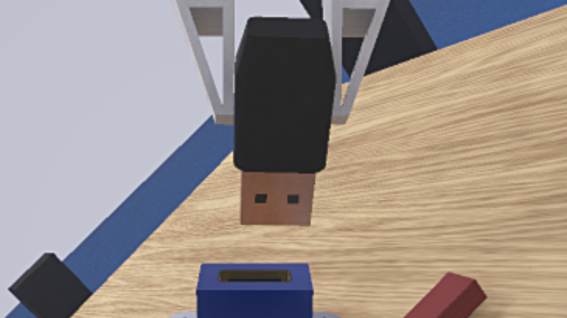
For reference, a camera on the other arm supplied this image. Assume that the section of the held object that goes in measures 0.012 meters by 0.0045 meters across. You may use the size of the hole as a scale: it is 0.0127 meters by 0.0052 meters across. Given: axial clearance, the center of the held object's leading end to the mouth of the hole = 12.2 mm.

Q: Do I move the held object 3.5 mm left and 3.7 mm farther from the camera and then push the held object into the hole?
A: No. Swing the held object's back end 2° left and 19° farther from the camera, pivoting on its tip. Then make that move, and slide it straight in.
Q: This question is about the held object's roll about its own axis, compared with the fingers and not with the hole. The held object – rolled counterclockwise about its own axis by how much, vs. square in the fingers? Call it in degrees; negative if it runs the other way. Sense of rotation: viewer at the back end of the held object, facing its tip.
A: 0
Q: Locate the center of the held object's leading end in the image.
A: (274, 218)
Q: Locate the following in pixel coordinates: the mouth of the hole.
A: (254, 275)
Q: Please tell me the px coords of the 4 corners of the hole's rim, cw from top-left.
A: (220, 270), (288, 270), (289, 281), (219, 281)
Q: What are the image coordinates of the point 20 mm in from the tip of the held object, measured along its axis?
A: (281, 113)
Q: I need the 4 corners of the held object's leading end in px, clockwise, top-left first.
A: (239, 210), (308, 211), (310, 227), (239, 225)
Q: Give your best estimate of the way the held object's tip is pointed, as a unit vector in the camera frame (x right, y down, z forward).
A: [-0.04, 0.75, 0.66]
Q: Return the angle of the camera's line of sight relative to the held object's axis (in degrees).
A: 53
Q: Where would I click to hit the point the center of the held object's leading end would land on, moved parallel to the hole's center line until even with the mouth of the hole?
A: (273, 283)
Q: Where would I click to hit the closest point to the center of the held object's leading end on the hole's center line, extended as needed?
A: (254, 212)
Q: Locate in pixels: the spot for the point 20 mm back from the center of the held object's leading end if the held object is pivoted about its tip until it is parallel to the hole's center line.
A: (276, 99)
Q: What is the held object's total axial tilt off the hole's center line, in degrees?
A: 19
